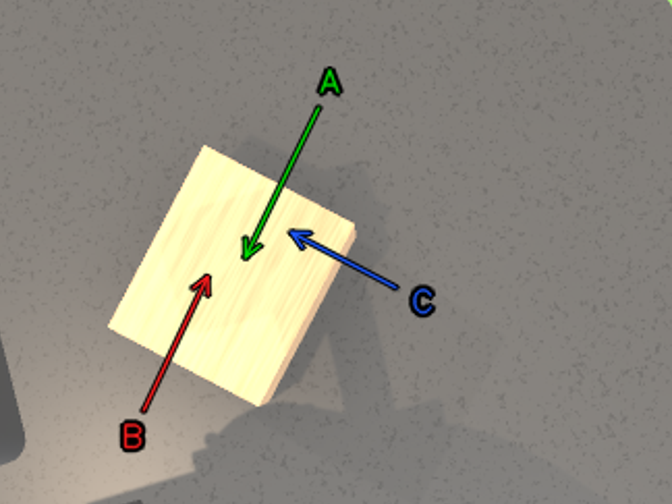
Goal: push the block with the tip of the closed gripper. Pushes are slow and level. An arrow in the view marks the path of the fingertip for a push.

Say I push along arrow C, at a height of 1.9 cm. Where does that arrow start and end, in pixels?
From (396, 287) to (291, 232)

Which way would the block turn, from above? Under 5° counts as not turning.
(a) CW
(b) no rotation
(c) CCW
c
